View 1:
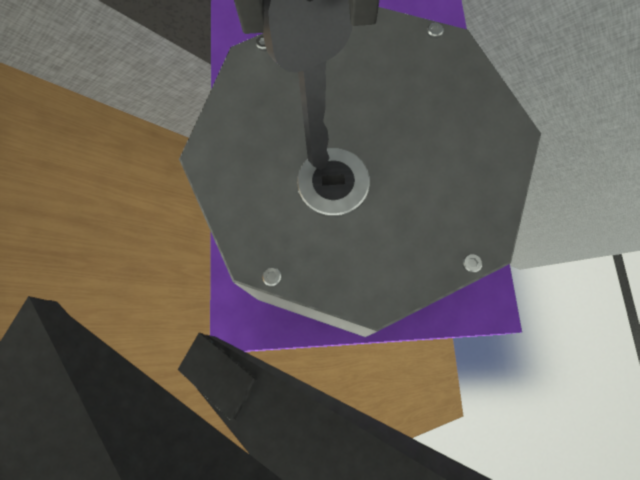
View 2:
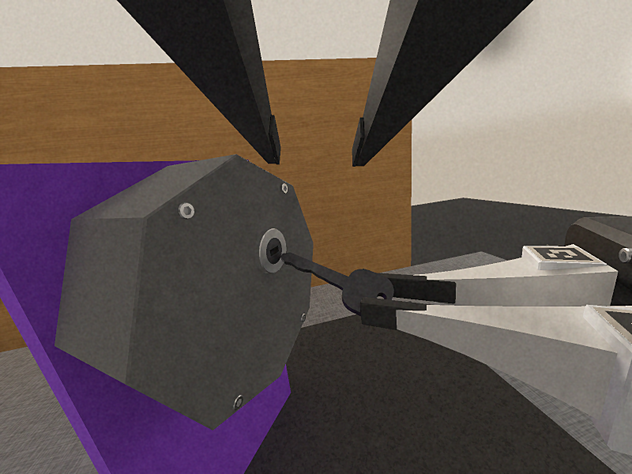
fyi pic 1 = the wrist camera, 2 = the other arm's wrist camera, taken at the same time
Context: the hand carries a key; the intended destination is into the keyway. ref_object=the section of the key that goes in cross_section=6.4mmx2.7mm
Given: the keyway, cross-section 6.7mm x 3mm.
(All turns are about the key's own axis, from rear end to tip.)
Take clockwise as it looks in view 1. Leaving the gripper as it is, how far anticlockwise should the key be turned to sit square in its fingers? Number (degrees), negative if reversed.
-30
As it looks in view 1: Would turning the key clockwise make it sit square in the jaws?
Yes
